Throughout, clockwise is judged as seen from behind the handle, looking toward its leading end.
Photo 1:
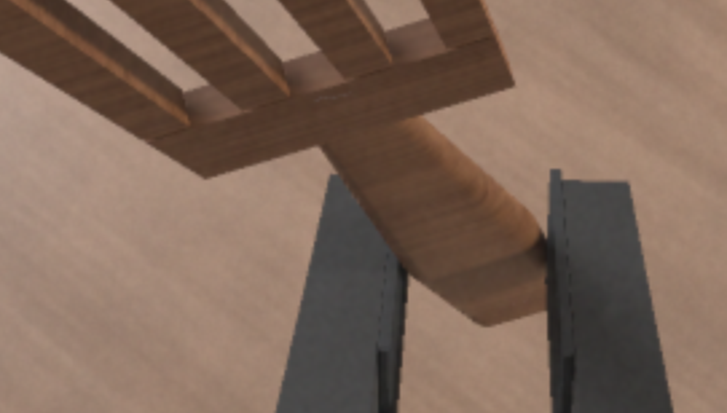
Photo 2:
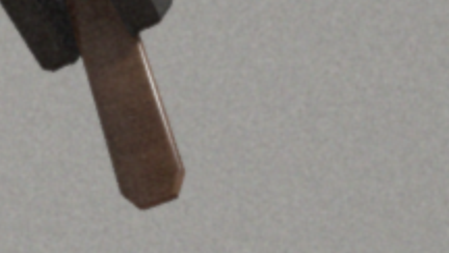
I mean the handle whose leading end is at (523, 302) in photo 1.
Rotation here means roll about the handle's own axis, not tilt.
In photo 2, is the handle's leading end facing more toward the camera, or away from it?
toward

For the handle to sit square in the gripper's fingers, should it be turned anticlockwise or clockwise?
clockwise
